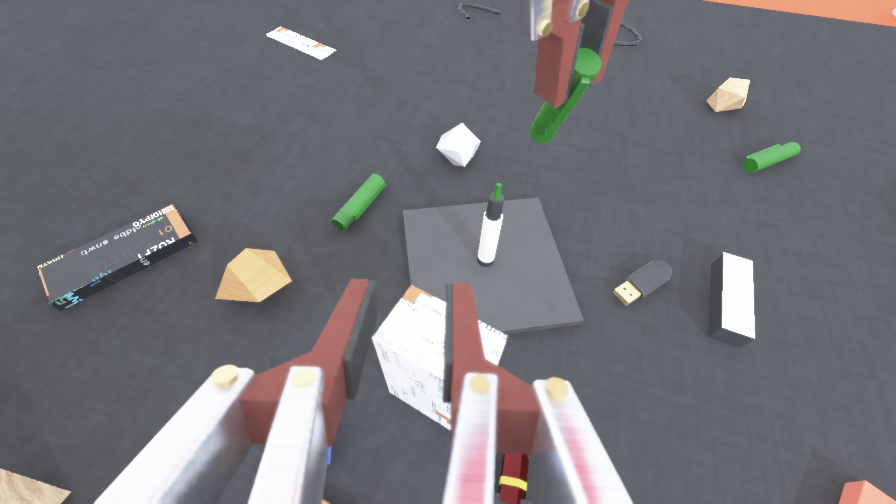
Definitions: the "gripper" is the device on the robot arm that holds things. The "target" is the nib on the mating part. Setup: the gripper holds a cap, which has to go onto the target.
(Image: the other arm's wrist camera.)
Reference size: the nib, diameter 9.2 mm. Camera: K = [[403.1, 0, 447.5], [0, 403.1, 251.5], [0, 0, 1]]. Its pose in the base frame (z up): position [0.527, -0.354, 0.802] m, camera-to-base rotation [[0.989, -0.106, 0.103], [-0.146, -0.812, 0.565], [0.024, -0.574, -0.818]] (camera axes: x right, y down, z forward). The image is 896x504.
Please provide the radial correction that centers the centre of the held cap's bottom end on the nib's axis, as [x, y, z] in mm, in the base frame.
[-21.1, -10.7, 0.0]

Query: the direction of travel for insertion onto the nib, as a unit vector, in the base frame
[0.00, 0.00, -1.00]

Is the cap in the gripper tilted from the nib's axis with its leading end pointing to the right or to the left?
left

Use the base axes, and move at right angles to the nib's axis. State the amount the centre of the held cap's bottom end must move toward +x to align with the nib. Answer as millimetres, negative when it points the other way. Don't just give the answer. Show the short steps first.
Move to the right ≈ -15.4 mm, along [0.92, -0.38, 0.00]
Move further from the camera ≈ -18.0 mm, along [0.38, 0.92, 0.00]
x: -15.4 × 0.92 + -18.0 × 0.38 = -21.0 mm
Final answer: -21.0

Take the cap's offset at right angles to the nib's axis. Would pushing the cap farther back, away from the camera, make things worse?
Yes

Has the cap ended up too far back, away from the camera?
Yes

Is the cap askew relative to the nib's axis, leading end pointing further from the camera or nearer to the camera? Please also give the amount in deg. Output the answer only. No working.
19° further

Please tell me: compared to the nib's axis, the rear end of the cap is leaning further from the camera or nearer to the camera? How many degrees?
19° nearer
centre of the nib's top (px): [499, 184]
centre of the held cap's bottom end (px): [540, 133]
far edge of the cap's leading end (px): [543, 122]
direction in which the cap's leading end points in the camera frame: [-0.11, 0.24, 0.96]
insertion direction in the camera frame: [-0.02, 0.57, 0.82]
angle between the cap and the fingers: 19°
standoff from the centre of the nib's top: 23.5 mm
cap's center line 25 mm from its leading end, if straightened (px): [552, 88]
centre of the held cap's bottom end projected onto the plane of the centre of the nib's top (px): [531, 167]
